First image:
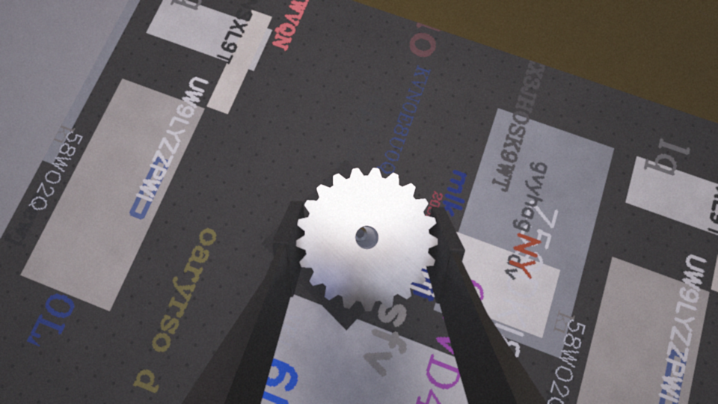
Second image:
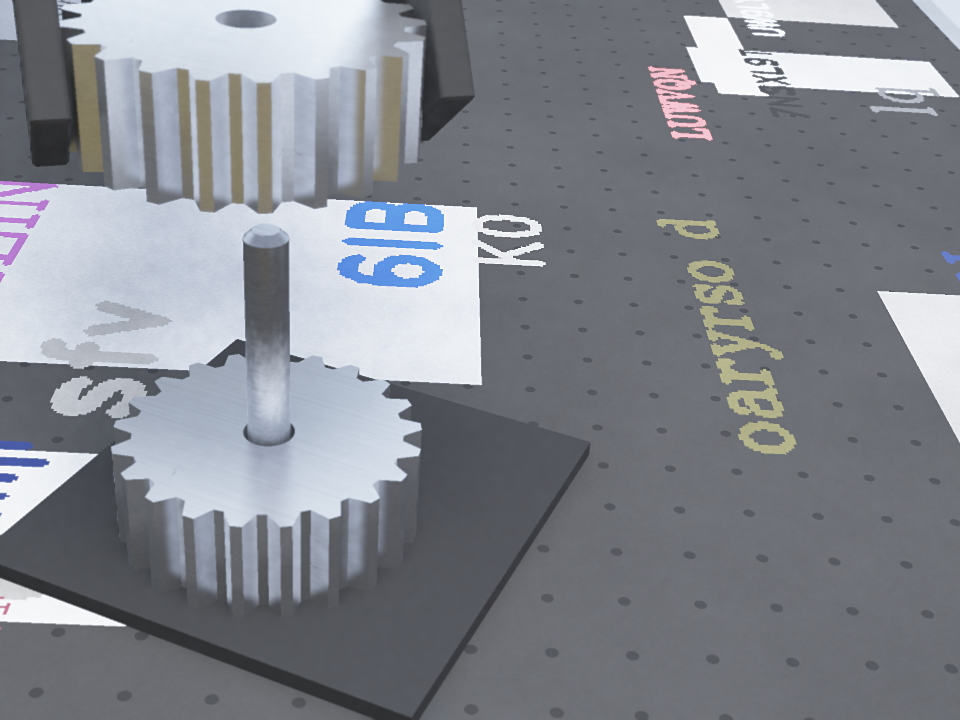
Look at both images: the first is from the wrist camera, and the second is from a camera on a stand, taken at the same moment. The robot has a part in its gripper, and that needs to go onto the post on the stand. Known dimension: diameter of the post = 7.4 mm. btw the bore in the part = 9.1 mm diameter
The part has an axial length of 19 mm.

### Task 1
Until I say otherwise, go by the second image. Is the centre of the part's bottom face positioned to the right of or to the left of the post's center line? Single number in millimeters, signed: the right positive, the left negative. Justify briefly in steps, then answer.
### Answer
Leading end at [248, 139], post at [265, 229]
Gap along the axis ≈ 14.8 mm
Pushed straight on, it lands at [250, 226]
Its miss has a component of 15.7 px to the left
Scale that way ≈ 6.32 px/mm
Offset = 15.7 / 6.32 = 2.5 mm
Answer: -2.5

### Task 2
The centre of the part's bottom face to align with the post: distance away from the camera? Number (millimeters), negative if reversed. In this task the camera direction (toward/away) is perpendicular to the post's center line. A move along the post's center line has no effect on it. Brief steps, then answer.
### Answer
Leading end at [248, 139], post at [265, 229]
Gap along the axis ≈ 14.8 mm
Pushed straight on, it lands at [250, 226]
Its miss has a component of 3.3 px further from the camera
Scale that way ≈ 2.76 px/mm
Offset = 3.3 / 2.76 = 1.2 mm
Answer: -1.2
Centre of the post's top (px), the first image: [359, 233]
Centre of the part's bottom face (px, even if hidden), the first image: [365, 237]
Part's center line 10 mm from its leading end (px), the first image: [366, 237]
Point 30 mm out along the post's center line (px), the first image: [361, 232]
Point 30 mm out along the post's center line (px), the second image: [262, 47]
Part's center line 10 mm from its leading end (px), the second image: [247, 77]
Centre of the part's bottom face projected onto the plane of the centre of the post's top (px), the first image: [364, 236]
